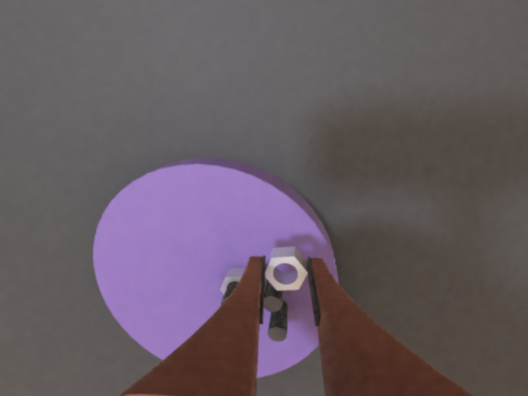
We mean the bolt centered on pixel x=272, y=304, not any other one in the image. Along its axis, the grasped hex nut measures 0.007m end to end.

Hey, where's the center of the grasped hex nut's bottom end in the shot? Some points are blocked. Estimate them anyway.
(286, 262)
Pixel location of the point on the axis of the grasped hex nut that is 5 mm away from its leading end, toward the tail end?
(285, 270)
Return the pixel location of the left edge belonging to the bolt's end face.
(262, 302)
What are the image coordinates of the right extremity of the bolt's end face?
(281, 306)
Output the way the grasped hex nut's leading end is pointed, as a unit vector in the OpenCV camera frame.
[0.13, -0.33, 0.94]
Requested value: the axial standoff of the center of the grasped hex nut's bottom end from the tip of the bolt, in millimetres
1.6 mm
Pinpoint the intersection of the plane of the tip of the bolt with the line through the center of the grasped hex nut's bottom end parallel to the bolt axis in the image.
(286, 260)
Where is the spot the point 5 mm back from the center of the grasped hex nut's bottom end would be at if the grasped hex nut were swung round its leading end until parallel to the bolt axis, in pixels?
(285, 270)
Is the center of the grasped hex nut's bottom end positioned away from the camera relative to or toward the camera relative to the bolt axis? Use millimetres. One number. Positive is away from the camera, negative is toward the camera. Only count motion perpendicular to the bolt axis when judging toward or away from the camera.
-20.6
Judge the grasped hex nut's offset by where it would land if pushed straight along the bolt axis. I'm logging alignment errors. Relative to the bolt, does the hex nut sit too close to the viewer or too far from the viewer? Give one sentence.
It sits too close to the viewer.
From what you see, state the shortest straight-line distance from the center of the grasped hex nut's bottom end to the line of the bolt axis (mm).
20.9 mm
